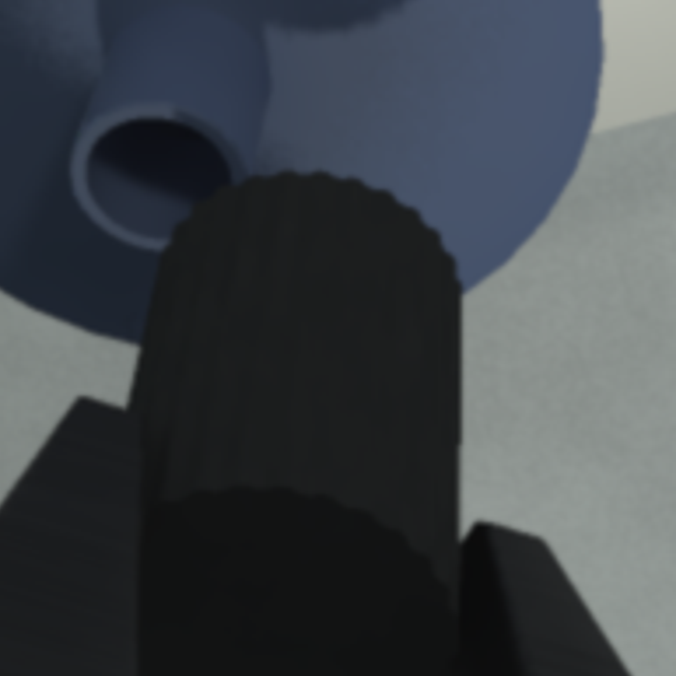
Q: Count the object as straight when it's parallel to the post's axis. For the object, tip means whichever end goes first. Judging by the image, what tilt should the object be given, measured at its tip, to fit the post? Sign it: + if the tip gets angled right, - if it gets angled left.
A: 1.6°

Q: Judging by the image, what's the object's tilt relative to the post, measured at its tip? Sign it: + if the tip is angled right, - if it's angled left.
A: -1.6°

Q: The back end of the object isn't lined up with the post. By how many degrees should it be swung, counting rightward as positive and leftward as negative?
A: -1.6°

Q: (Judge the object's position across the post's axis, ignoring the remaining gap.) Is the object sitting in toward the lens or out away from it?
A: in

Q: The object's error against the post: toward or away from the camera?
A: Toward

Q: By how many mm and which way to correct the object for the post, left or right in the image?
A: 9.5 mm left
